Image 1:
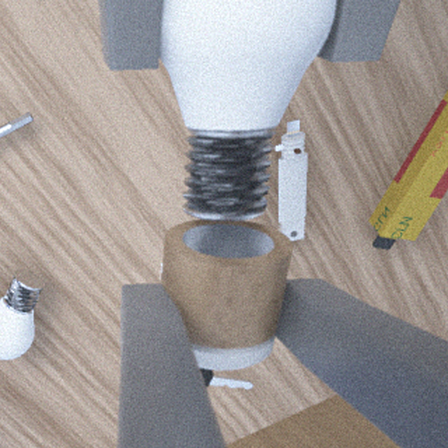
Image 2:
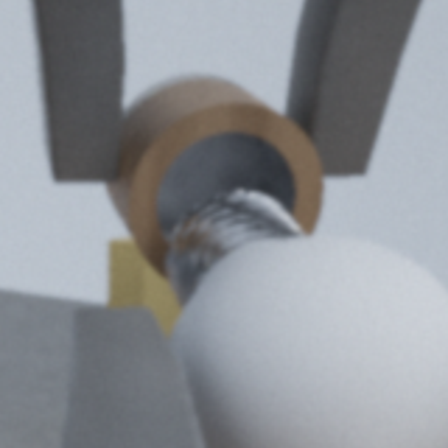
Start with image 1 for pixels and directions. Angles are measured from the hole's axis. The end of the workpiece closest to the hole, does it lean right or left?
It leans right.

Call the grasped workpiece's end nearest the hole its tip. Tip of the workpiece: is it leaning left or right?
Right.

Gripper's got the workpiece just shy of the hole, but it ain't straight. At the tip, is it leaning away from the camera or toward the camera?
Toward

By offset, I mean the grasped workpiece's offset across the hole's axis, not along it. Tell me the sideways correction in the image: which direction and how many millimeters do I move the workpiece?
Right, 2 mm

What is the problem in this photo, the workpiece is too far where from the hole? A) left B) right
A

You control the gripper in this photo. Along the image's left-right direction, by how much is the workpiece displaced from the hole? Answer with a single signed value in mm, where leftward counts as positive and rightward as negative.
+2 mm

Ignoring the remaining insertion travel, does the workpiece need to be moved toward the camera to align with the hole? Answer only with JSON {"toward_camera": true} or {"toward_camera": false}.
{"toward_camera": true}

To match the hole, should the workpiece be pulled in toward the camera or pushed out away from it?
Pulled in

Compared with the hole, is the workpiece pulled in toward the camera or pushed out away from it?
Pushed out
